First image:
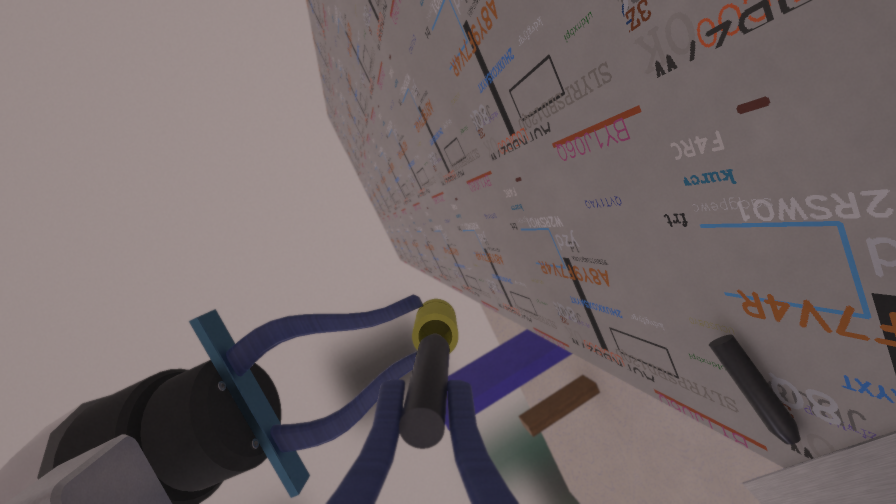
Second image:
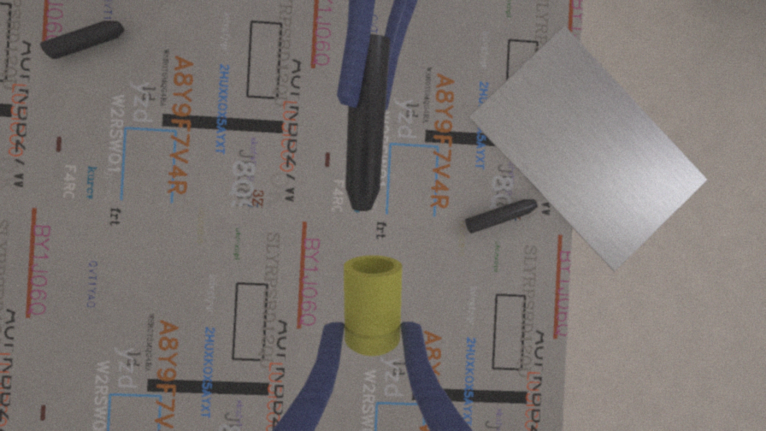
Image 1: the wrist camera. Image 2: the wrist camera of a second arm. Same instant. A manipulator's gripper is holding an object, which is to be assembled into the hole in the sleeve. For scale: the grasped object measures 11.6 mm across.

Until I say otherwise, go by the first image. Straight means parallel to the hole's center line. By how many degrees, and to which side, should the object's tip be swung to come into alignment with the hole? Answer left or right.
3 degrees, left
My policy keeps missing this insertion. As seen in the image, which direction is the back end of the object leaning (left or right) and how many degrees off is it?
Left, 3 degrees
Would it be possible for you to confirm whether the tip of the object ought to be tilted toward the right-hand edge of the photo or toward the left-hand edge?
It ought to be tilted toward the left-hand edge.
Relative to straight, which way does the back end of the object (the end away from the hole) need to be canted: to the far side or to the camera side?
Camera side
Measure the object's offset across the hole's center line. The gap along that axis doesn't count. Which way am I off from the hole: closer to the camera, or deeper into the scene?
Closer to the camera.
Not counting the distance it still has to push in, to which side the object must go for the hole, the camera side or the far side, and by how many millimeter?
To the far side, 4.4 mm.
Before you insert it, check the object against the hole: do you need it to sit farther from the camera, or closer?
Farther
